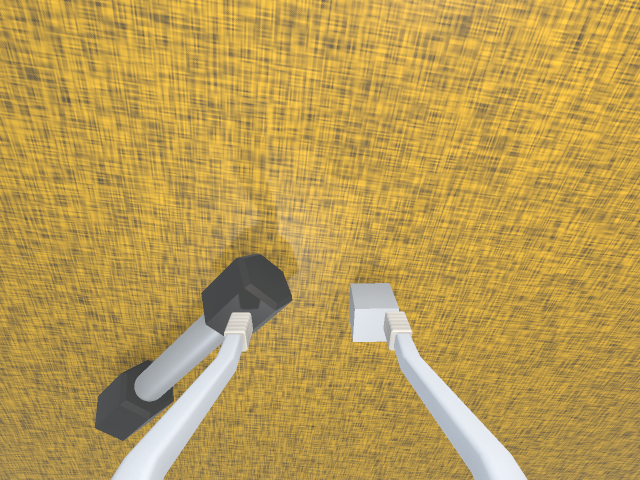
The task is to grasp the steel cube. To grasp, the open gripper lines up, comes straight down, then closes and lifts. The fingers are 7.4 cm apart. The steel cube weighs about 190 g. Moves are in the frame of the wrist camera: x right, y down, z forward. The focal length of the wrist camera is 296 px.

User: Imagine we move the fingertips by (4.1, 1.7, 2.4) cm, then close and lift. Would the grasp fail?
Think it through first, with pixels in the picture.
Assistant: Open fingertips: (325, 337) and (440, 336)
Their height above the table: 3.8 cm
Way in: clear.
Between the pads: nothing. They close 0.9 cm short of it.
Answer: Yes
